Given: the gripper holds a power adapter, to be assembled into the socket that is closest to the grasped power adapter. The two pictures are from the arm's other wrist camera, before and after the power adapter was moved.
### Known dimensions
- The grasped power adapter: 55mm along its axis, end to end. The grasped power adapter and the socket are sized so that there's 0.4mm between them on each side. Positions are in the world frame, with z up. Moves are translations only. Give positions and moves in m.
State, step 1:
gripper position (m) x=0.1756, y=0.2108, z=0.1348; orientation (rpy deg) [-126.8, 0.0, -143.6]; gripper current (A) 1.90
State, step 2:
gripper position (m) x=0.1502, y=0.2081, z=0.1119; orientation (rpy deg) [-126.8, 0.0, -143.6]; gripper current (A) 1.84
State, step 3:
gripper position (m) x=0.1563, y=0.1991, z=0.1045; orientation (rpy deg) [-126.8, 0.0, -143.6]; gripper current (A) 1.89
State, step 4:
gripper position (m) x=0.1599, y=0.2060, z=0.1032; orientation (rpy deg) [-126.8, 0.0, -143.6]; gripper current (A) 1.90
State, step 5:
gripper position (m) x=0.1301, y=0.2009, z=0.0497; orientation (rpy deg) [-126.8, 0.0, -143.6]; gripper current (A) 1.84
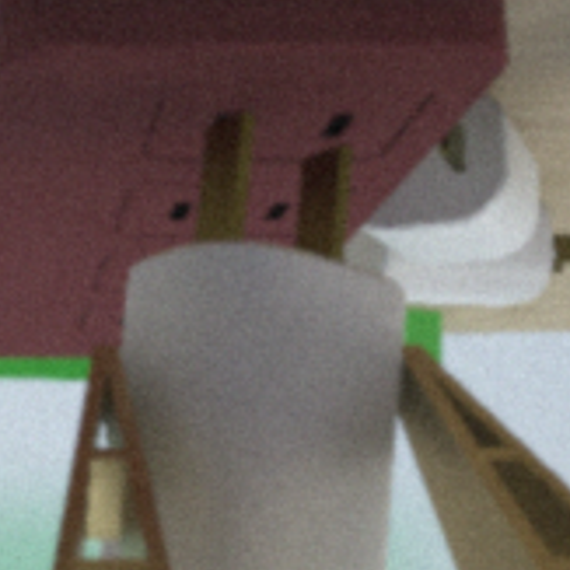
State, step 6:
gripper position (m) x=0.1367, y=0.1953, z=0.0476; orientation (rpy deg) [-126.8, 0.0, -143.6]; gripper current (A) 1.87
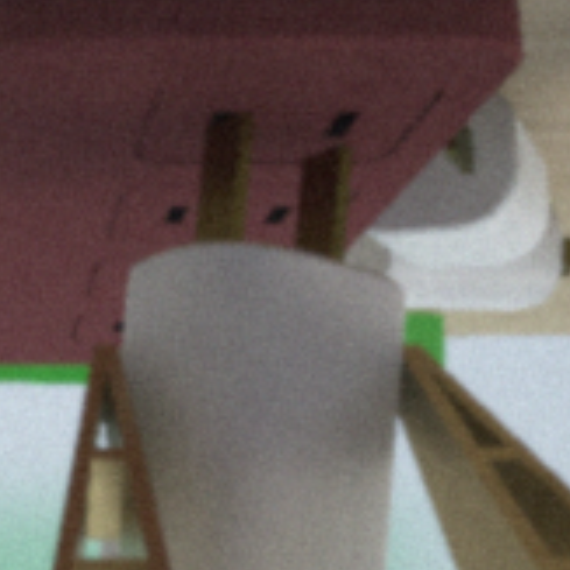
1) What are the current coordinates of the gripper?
x=0.1367, y=0.1953, z=0.0476

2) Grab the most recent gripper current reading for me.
1.87 A

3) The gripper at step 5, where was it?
x=0.1301, y=0.2009, z=0.0497
